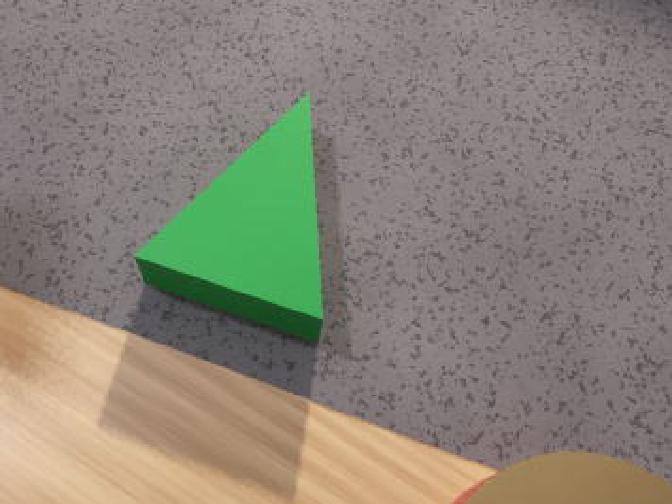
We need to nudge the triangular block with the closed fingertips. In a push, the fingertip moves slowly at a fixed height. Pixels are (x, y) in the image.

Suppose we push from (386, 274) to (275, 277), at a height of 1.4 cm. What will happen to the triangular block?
It slides, and turns clockwise by about 30° (seen from above).
